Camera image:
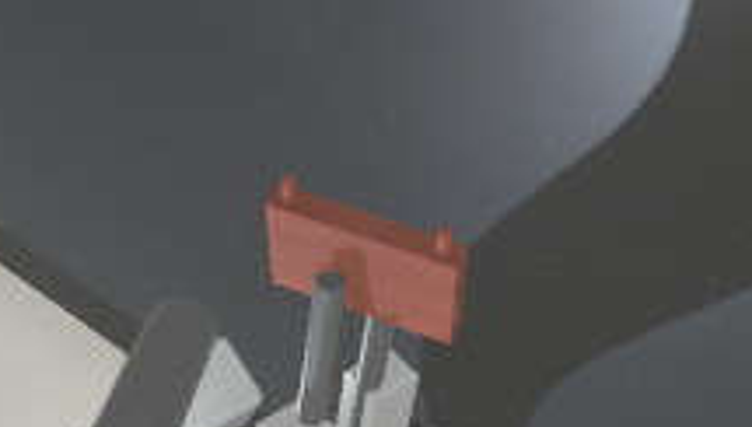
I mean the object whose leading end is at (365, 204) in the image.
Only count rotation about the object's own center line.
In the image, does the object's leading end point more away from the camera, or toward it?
Toward

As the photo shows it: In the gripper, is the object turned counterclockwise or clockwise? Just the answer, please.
Counterclockwise

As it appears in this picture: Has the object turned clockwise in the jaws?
No

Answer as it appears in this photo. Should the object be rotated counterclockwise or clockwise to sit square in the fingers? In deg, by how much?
27° clockwise

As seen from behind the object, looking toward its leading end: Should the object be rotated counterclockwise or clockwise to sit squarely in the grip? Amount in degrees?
27° counterclockwise
